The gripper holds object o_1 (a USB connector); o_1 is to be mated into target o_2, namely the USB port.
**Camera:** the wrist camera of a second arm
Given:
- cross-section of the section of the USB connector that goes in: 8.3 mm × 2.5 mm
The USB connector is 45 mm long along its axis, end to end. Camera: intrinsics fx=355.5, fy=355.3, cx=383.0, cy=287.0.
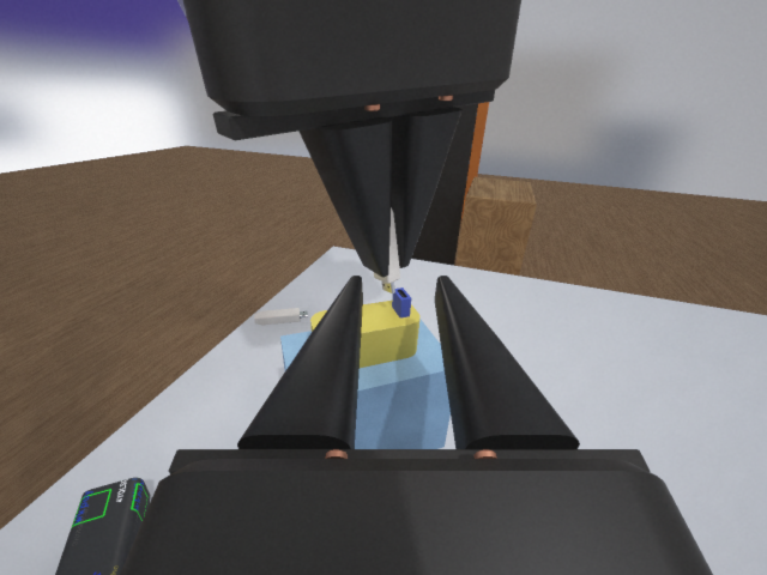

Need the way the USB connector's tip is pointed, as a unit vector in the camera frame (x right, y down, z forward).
[0.12, 0.89, 0.44]

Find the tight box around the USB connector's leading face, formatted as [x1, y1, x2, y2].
[382, 288, 395, 294]

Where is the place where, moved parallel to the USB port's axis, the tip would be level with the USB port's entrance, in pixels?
[388, 295]

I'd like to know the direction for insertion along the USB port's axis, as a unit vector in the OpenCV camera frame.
[-0.04, 0.88, 0.48]

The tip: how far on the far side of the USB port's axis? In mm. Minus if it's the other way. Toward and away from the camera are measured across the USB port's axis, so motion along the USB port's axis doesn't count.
-3.0

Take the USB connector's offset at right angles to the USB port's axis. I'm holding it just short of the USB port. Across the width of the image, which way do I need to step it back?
To the right.

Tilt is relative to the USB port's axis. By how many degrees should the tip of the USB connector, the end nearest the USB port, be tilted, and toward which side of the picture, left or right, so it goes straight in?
9.4° to the left

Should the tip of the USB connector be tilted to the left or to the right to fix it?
The tip should be tilted to the left.

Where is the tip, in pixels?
[388, 291]

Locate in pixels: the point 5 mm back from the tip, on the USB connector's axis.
[387, 281]

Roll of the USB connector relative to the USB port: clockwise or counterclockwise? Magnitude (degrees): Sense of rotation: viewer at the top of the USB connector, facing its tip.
Can't tell exactly from this view: somewhere between 1.0° clockwise and 33.0° counterclockwise. A closer look or another angle would help.

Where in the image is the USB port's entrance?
[402, 293]
